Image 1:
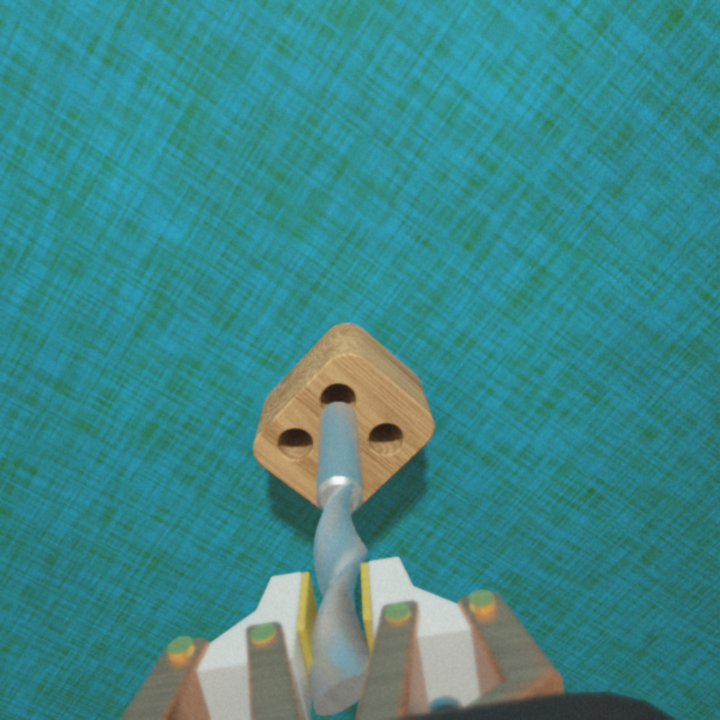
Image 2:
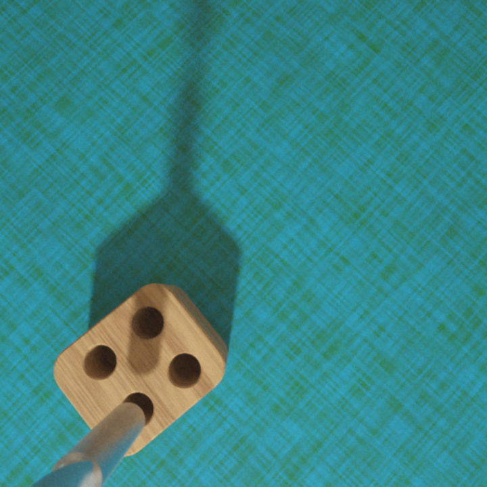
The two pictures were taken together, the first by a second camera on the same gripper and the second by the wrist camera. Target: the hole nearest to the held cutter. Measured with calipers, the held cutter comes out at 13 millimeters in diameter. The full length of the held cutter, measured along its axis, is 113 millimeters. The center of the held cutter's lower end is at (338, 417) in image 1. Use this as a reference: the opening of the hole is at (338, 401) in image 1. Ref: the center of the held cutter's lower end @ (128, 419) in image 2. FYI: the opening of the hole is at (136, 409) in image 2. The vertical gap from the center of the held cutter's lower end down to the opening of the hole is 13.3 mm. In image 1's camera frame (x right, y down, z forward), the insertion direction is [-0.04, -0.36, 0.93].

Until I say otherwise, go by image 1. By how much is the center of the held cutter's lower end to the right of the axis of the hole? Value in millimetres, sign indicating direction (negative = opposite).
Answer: -0.1
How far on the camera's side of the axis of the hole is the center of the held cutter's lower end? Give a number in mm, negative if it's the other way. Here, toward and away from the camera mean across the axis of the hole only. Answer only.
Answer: 0.0
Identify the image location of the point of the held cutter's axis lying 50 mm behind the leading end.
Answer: (339, 498)
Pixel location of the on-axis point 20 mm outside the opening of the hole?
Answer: (338, 426)
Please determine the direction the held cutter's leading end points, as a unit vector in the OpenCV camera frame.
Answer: [-0.04, -0.36, 0.93]
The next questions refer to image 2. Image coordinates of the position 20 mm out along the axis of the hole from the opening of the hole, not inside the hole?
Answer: (123, 425)
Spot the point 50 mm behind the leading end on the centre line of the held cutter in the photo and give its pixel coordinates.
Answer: (75, 480)
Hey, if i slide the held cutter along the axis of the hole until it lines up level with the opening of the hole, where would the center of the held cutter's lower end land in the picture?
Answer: (137, 409)
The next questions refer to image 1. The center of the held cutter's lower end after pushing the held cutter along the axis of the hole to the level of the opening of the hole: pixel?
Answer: (338, 401)
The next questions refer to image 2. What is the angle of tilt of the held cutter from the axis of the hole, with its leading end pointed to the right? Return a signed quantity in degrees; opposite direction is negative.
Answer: 0
